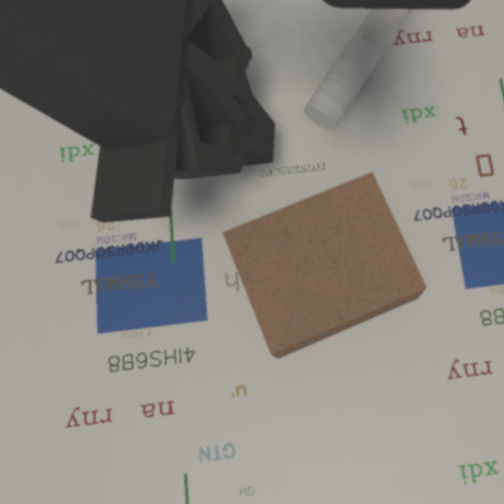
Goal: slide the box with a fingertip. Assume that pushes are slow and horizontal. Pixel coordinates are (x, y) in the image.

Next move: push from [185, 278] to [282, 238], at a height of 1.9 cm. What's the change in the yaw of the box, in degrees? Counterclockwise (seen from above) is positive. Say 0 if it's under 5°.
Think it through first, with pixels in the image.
In the image, it goes mostly right.
The center of mass is at [324, 267].
The push's line passes above the center of mass.
Pushing right, above the center of mass, turns it clockwise.
Answer: -27
